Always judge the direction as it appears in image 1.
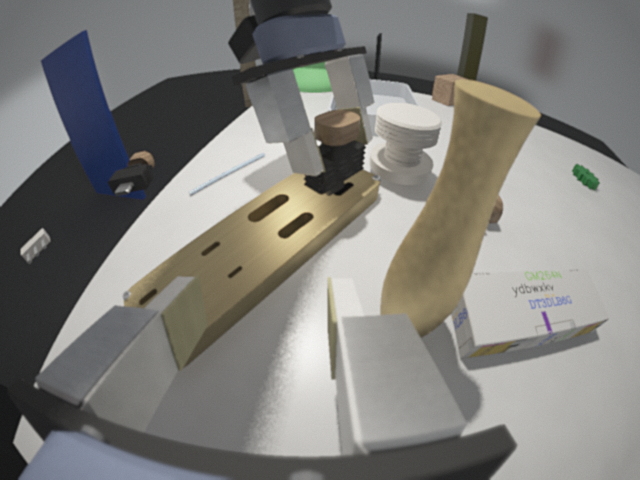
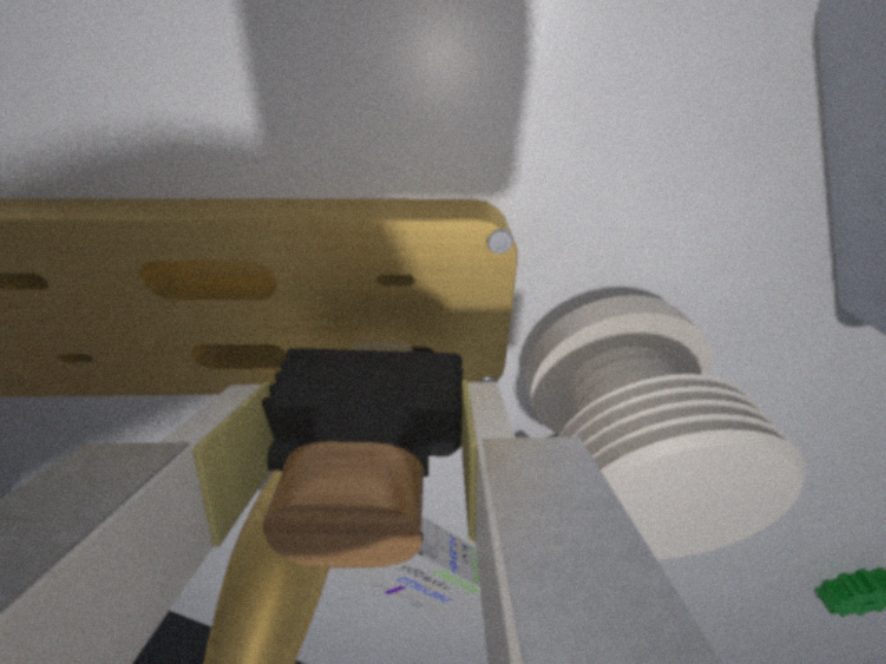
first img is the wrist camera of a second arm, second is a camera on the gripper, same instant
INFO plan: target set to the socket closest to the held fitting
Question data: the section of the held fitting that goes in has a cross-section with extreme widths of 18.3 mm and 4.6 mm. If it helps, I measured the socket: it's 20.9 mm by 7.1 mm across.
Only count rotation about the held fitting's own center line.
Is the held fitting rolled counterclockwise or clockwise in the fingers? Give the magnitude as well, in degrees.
Clockwise, 3°
